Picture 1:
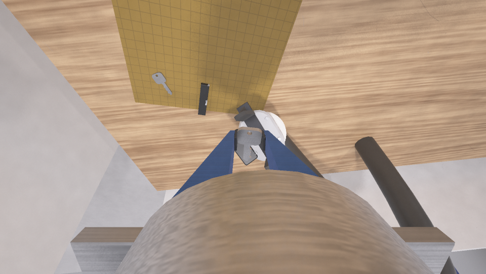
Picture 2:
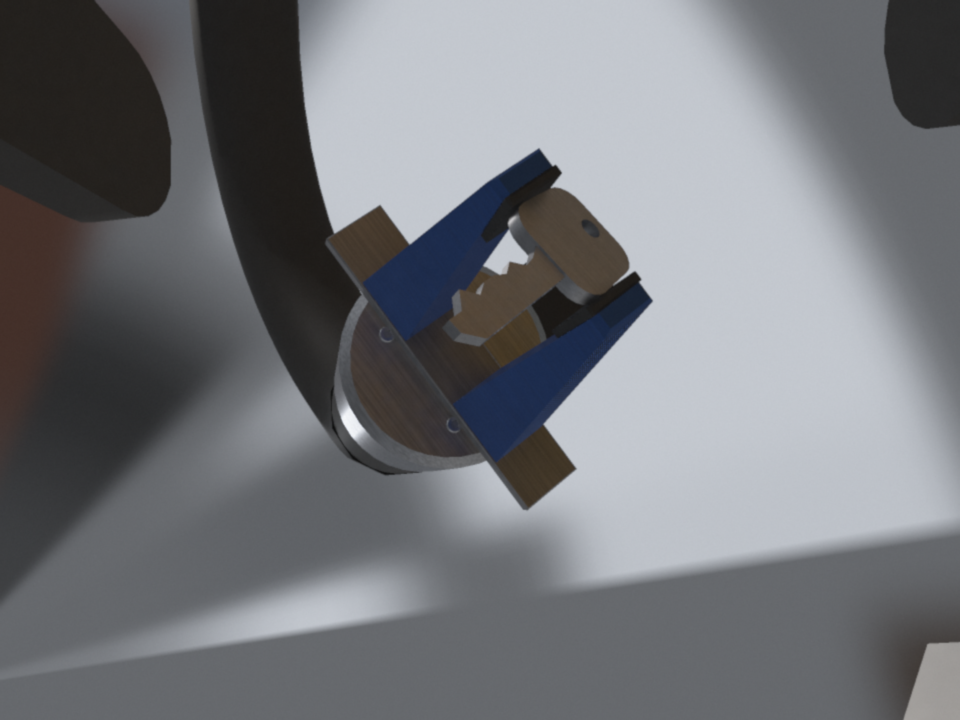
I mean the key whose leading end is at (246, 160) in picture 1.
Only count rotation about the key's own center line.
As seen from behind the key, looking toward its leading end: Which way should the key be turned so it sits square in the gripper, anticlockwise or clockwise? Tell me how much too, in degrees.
Anticlockwise, 5 degrees
